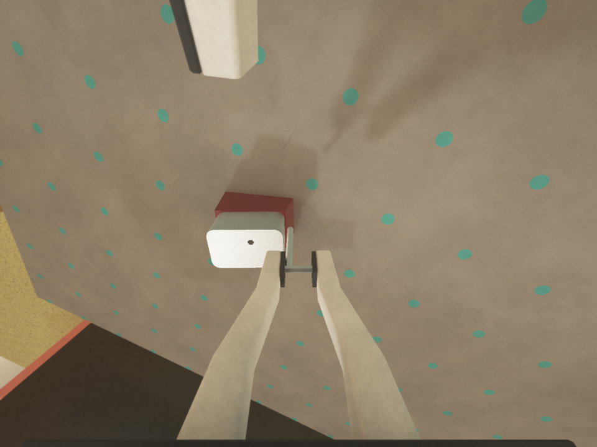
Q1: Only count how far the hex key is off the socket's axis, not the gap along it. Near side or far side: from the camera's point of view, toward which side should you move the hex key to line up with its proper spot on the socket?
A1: Far side
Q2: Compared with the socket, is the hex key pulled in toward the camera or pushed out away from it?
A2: Pulled in
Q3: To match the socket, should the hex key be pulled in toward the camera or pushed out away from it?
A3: Pushed out
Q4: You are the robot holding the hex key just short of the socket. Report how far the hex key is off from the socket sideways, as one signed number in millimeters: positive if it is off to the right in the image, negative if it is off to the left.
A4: +22 mm
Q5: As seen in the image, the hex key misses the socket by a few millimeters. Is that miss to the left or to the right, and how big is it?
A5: To the right, 22 mm
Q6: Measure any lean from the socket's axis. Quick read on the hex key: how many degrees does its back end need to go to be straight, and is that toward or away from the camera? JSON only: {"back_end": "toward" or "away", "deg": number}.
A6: {"back_end": "toward", "deg": 6.0}
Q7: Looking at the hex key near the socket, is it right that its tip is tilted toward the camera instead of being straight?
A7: Yes
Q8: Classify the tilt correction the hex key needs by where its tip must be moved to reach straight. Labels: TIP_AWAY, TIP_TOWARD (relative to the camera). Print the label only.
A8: TIP_AWAY
